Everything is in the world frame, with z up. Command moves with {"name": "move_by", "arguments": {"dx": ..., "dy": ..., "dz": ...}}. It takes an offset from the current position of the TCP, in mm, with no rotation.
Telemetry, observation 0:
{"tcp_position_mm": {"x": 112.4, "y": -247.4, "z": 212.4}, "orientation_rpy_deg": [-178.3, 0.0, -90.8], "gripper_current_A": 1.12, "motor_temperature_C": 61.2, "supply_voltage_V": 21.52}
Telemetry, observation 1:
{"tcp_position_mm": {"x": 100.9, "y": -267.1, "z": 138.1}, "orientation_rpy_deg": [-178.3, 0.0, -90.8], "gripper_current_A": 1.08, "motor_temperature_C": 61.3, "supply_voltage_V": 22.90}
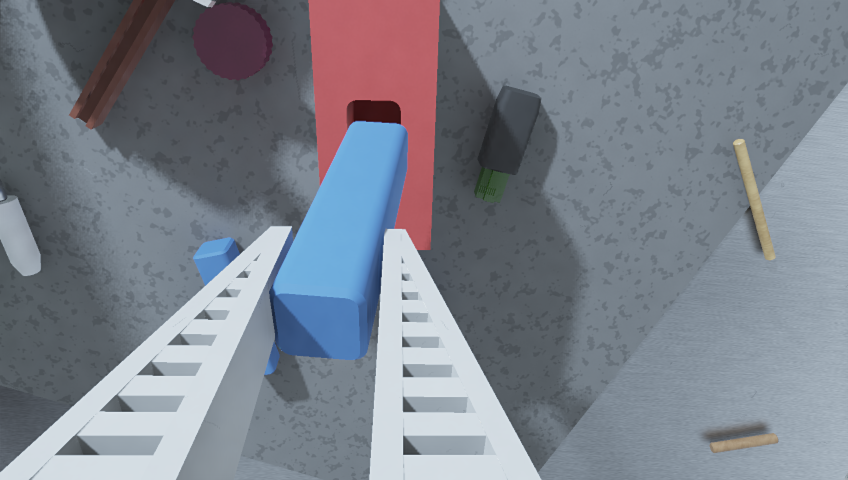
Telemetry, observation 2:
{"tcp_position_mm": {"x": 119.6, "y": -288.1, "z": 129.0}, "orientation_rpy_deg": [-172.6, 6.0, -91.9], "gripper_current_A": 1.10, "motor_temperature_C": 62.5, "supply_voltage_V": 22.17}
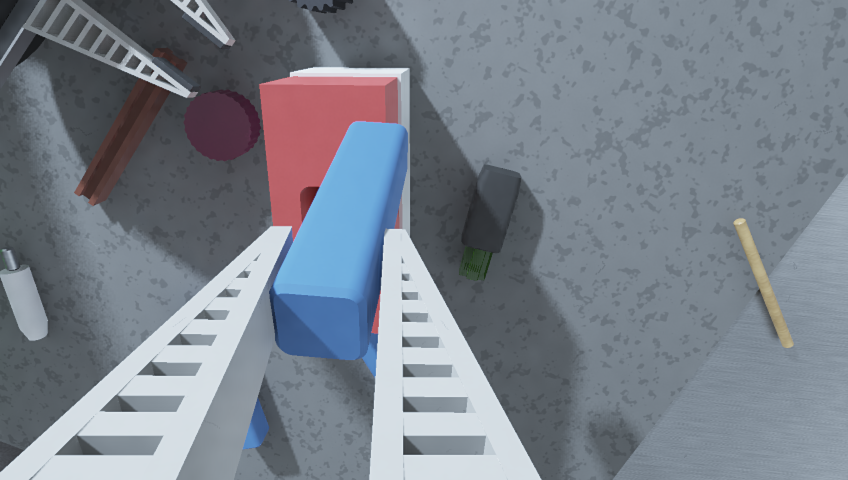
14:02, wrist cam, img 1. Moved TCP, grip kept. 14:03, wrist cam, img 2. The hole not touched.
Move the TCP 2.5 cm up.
{"name": "move_by", "arguments": {"dx": 0.0, "dy": 0.0, "dz": 25.0}}
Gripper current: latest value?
1.10 A
